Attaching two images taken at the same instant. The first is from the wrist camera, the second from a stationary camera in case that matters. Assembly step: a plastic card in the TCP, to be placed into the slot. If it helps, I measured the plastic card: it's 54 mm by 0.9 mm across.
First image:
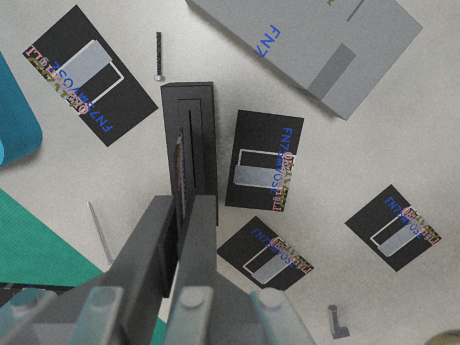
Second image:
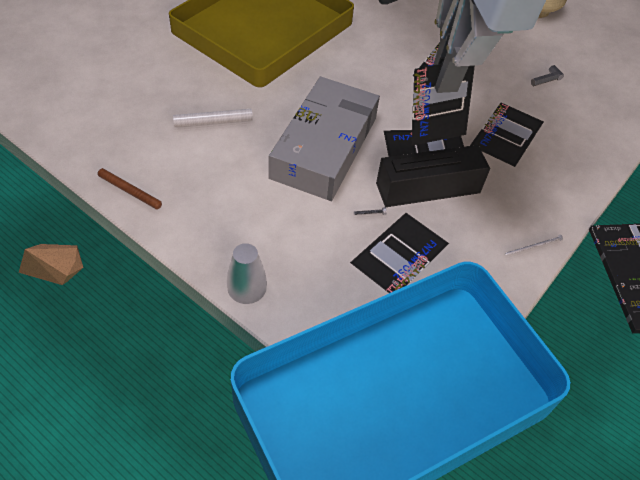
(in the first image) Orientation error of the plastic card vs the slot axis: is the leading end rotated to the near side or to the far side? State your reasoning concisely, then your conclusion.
If it were straight, the plastic card would be seen about 22° from end-on
It's seen about 14° from end-on
Its back end leans 22 - 14 = 8° to the near side, so its leading end points to the far side
Final answer: Far side

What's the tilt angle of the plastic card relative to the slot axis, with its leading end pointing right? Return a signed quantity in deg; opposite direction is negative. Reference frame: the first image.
-3

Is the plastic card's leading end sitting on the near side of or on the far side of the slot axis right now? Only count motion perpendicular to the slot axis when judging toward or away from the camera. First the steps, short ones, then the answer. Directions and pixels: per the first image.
The first image: leading end at (184, 174), slot at (192, 151)
The second image: leading end at (438, 140), slot at (426, 160)
Let g be the gap along the axis, d the offset away from the first image's camera, and s the offset to the right in the first image
s ≈ -0.6 mm
In the first image it looks 14.0 mm out along the axis: 0.3 g + 0.95 d + 0.01 s = 14.0
In the second image it looks 21.2 mm out along the axis: 0.7 g + 0.13 d + 0.7 s = 21.2
Solving: g = 29.9 mm, d = 5.3 mm
Final answer: Far side
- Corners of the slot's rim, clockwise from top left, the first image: (188, 111), (190, 111), (196, 186), (194, 186)
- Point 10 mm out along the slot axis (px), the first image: (191, 155)
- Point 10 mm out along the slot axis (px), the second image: (428, 153)
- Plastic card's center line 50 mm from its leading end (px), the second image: (442, 97)
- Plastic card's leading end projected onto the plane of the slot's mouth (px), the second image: (432, 161)
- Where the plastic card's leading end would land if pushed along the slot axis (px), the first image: (189, 158)

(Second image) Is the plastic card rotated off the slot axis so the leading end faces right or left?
Right

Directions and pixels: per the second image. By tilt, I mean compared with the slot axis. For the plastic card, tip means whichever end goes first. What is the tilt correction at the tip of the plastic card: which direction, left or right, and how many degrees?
Left, 9°
